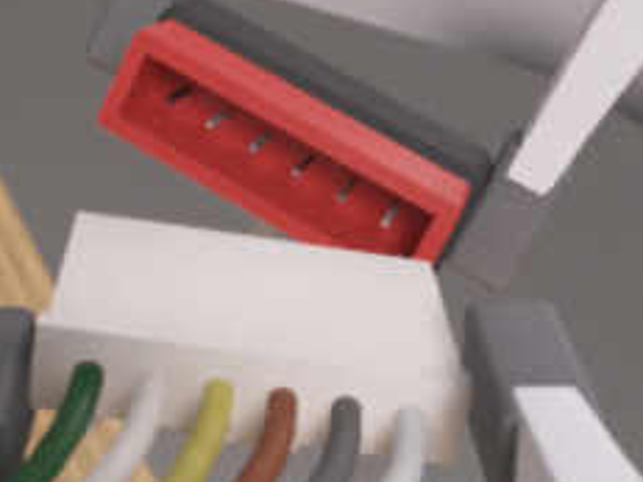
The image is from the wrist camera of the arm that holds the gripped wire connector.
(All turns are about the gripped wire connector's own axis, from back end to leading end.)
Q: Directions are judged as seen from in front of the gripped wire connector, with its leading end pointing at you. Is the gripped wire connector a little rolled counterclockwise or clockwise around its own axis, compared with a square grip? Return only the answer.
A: Counterclockwise
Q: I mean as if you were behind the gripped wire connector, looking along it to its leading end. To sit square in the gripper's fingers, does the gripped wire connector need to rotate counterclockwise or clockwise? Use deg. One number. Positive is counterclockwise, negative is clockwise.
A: +10
